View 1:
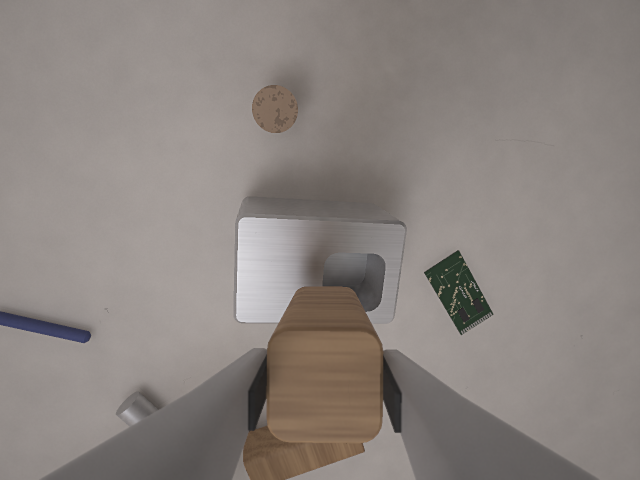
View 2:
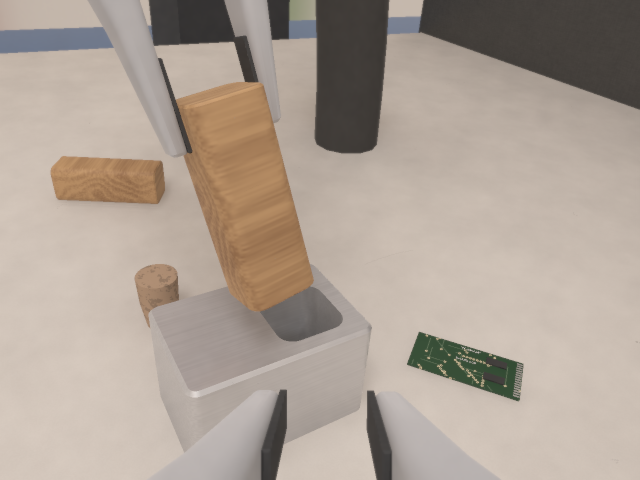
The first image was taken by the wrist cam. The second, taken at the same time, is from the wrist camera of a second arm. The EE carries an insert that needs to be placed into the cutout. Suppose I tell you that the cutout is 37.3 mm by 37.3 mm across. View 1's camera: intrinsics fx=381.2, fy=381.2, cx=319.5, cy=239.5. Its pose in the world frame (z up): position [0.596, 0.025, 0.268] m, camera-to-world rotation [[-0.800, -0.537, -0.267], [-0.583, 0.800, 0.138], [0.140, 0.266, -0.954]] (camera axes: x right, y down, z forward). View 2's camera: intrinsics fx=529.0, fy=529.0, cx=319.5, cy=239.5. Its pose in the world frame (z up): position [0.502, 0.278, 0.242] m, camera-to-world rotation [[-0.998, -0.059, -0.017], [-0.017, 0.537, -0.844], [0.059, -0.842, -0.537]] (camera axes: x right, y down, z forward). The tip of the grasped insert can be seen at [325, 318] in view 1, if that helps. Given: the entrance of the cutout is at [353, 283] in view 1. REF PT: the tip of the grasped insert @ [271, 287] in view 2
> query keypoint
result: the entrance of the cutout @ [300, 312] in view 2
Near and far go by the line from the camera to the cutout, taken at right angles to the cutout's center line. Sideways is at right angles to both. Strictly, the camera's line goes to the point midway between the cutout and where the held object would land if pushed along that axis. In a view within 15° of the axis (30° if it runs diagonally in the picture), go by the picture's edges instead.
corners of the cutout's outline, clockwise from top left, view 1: [325, 252], [387, 254], [379, 311], [320, 311]
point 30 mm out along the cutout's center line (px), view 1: [366, 304]
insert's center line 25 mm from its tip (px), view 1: [325, 330]
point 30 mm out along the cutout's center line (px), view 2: [302, 265]
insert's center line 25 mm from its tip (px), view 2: [257, 239]
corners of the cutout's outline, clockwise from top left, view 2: [252, 301], [313, 283], [349, 322], [284, 346]
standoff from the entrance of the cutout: 29.3 mm
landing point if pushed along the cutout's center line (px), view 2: [271, 334]
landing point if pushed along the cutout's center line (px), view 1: [317, 295]
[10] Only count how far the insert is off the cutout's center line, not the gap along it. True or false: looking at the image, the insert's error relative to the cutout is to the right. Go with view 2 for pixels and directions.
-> False
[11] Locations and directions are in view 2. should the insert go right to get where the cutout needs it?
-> yes
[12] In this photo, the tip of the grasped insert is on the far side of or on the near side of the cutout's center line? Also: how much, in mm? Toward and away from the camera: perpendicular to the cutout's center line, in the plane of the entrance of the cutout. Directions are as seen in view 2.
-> near side, 17.4 mm
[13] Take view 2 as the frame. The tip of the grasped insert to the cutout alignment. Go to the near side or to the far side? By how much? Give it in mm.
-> far side, 17.4 mm
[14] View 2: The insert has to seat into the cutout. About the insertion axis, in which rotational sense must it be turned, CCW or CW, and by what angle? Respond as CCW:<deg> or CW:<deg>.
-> CW:3
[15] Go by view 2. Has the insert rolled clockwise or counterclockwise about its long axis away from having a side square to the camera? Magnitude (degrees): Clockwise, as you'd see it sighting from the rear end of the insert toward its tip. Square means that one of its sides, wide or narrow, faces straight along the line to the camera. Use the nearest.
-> counterclockwise, 20°
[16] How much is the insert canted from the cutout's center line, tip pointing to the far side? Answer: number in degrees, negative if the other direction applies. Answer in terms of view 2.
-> -8
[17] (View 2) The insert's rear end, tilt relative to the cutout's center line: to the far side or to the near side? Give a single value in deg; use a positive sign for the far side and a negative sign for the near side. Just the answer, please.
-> 8
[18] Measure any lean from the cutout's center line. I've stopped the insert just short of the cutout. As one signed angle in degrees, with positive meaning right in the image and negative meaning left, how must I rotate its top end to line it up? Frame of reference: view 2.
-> 16°
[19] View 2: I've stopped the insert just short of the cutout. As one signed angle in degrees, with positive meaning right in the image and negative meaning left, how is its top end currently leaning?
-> -16°
